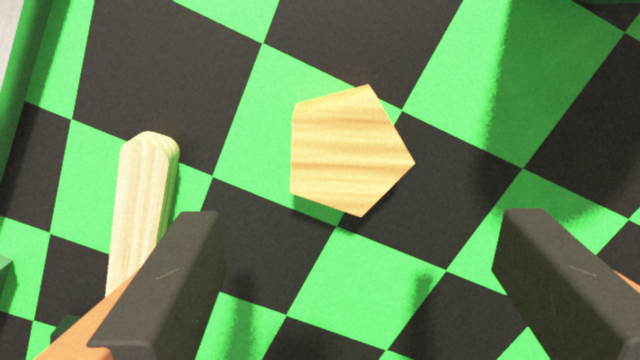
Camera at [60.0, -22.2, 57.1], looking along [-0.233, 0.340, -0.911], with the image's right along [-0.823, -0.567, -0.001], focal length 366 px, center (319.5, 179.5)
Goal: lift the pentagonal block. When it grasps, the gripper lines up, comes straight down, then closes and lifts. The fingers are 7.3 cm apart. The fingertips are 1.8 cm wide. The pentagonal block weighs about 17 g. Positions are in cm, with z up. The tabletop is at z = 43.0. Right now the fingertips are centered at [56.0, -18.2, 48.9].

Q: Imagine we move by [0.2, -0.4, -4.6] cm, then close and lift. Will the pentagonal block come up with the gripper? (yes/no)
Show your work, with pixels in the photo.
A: Open fingertips: [254, 163] and [447, 162]
Their height above the table: 1.3 cm
Way in: clear.
The fingers overlap it by 0.7 cm from their tips.
Width at the pads: 4.4 cm
Once gripped, the pads press on it head-on.
Weight: about 17 g
Center of mass: [345, 149], 0.4 cm horizontally from the middle of where it's gripped
The pads can hold that.
Answer: yes
